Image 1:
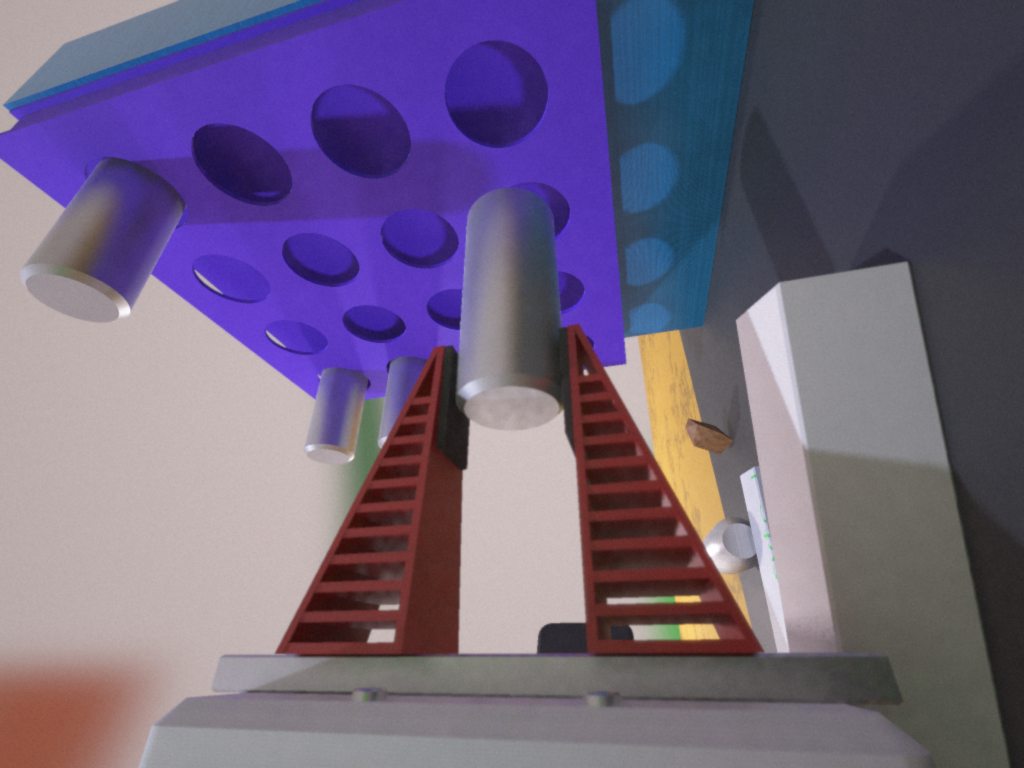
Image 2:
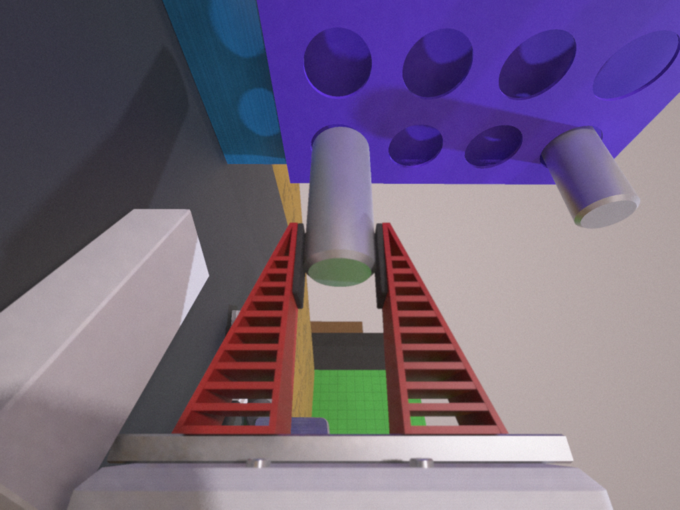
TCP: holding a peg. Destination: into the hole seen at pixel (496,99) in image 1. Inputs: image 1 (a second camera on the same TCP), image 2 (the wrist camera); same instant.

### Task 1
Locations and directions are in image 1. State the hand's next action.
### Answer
Move the peg 4.5 mm to the left and 20.9 mm nearer to the camera. Then slide it straight in.

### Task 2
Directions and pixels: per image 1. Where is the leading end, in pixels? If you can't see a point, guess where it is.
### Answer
(510, 220)

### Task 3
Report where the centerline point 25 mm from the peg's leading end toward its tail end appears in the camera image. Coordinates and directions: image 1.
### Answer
(510, 283)

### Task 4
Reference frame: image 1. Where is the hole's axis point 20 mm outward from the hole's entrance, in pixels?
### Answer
(495, 140)

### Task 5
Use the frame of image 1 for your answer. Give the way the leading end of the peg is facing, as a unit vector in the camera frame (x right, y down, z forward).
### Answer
[-0.01, -0.86, 0.51]

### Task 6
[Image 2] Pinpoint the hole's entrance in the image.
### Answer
(337, 147)

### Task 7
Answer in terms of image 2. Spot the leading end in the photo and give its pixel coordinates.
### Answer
(340, 148)

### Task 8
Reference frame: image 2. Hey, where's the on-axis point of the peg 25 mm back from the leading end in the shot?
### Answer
(340, 189)

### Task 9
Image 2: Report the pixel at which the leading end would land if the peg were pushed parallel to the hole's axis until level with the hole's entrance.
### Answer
(340, 112)

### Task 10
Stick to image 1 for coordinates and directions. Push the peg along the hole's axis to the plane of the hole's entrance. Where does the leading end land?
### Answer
(510, 165)
